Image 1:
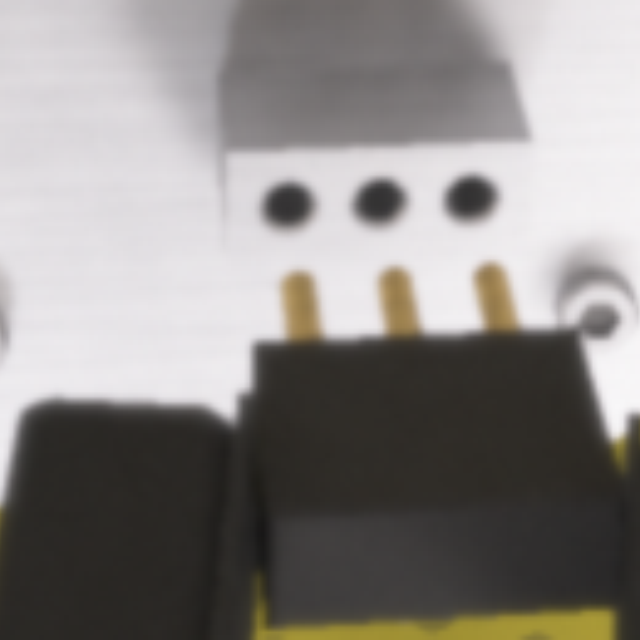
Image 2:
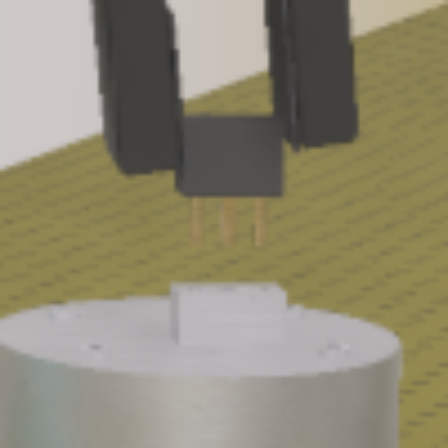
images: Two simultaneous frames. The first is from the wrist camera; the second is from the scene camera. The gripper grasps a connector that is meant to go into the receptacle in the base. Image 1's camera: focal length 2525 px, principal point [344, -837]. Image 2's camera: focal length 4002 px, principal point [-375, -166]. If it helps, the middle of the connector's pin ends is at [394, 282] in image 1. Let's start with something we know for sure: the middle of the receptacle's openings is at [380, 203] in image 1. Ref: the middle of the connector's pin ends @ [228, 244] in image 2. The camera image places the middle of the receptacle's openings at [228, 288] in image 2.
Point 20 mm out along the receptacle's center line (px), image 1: [426, 452]
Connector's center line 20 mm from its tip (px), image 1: [445, 558]
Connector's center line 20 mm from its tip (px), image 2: [230, 119]
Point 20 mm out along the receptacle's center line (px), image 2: [229, 163]
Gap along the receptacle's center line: 7 mm
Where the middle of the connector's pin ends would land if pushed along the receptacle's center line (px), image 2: [227, 288]
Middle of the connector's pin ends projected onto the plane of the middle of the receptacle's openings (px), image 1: [380, 203]
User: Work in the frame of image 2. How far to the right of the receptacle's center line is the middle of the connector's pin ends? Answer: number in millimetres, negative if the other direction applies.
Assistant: 0
